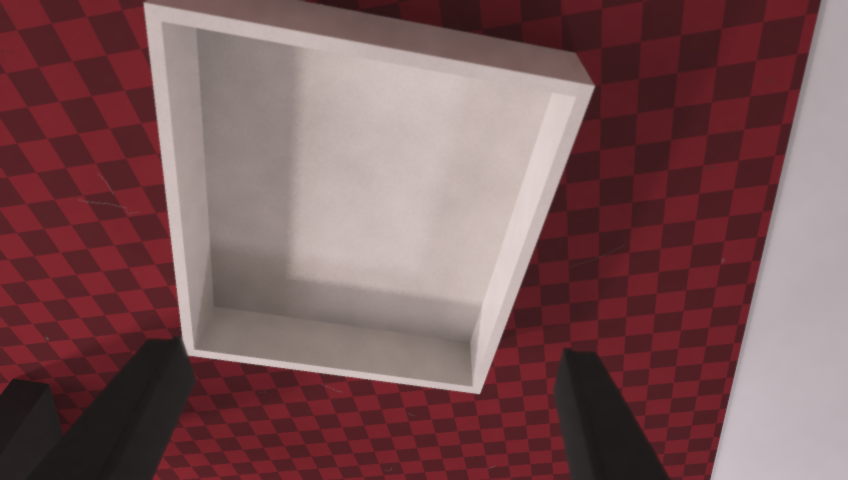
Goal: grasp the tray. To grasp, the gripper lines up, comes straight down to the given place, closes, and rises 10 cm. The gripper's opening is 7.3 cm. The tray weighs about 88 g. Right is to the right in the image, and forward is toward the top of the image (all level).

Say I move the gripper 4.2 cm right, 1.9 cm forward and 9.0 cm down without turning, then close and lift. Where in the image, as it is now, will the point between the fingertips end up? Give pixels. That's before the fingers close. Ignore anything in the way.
(534, 95)

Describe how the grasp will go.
It's held firmly, and lifts cleanly.

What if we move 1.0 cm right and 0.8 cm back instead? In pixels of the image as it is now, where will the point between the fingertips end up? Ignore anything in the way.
(422, 391)

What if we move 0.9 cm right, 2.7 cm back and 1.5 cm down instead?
(420, 391)
